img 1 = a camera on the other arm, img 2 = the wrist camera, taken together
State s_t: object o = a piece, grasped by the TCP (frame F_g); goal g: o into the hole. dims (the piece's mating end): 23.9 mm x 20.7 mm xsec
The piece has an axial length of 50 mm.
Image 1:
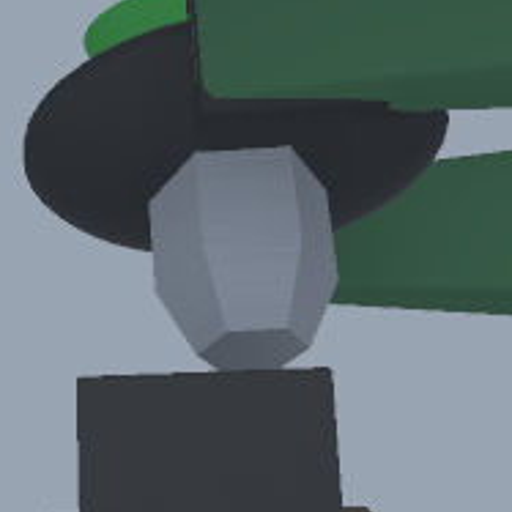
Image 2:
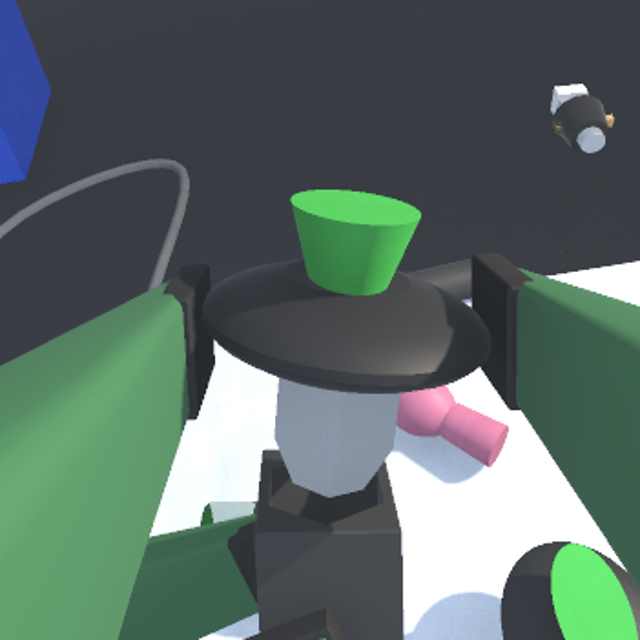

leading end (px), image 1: (253,351)
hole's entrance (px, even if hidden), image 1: (199,400)
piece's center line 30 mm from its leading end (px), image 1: (232,154)
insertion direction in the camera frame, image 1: [0.03, 0.98, -0.22]
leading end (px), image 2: (327,475)
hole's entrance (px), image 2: (324,485)
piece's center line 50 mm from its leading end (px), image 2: (354,207)
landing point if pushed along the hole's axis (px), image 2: (328,507)
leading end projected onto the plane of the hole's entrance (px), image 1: (256,399)

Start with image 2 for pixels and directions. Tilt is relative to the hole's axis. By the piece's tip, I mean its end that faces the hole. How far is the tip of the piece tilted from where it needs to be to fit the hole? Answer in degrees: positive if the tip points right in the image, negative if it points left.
-7°

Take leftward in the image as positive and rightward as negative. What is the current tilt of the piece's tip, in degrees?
7°

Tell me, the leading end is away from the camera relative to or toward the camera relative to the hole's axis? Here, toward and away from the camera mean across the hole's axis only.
toward

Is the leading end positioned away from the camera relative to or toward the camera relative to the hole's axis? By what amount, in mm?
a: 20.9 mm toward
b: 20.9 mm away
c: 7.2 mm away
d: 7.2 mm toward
d

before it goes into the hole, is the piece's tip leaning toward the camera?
yes

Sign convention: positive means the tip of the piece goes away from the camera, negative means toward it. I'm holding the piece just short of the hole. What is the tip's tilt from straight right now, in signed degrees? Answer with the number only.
-2
